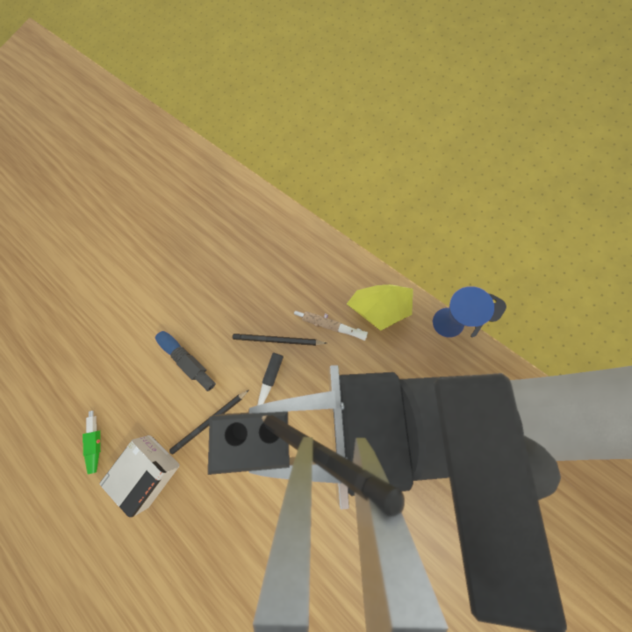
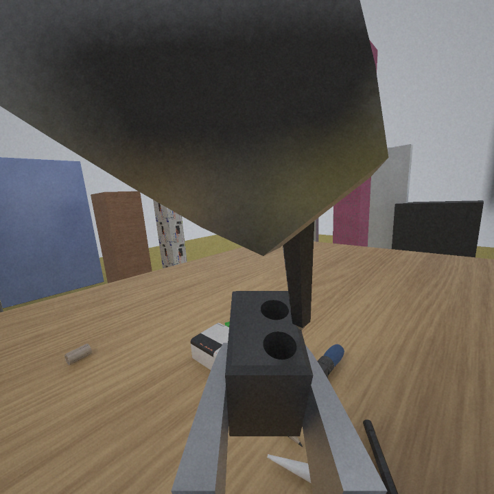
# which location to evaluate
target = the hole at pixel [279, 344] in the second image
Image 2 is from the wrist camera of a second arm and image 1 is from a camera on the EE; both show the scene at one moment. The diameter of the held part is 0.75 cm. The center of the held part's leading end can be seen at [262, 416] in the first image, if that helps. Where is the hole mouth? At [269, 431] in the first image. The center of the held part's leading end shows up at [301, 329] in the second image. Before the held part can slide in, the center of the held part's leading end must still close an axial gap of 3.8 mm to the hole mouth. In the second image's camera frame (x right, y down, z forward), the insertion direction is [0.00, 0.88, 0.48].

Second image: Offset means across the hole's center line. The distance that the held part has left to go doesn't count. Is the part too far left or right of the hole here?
right

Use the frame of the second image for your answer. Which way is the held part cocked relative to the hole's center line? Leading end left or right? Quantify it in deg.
Right, 5.1°

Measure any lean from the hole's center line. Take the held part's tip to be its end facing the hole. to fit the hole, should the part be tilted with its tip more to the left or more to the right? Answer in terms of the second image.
left

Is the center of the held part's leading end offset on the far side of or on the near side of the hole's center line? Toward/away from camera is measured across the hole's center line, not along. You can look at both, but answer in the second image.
Far side

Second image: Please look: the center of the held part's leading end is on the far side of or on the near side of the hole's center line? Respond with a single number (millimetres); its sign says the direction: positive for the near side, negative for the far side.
-6.4

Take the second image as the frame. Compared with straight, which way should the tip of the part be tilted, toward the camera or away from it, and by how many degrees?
Toward the camera, 24.3°

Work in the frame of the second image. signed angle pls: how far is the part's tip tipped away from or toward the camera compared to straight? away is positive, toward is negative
+24.3°
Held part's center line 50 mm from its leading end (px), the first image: [298, 440]
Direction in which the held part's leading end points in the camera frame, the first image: [-0.49, 0.08, 0.87]
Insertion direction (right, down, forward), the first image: [-0.11, 0.28, 0.95]
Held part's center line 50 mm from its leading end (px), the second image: [297, 258]
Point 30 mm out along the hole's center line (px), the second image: [285, 284]
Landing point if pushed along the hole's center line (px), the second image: [300, 336]
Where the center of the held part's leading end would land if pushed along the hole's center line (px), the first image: [262, 416]

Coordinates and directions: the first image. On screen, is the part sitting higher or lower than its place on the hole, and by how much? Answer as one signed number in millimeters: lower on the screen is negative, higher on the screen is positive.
+8.7 mm
